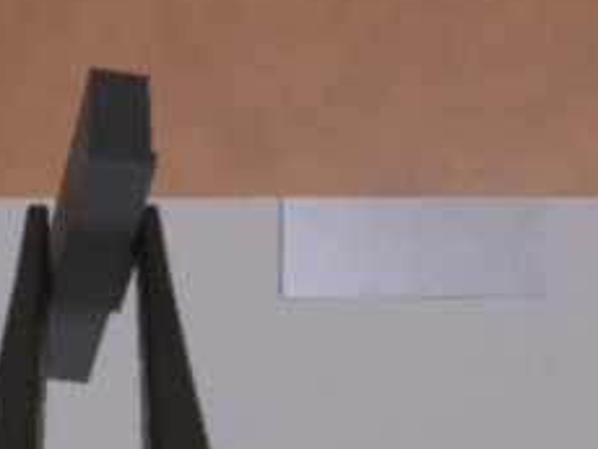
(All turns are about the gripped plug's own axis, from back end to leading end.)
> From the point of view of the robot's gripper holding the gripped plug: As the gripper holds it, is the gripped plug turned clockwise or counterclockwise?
clockwise
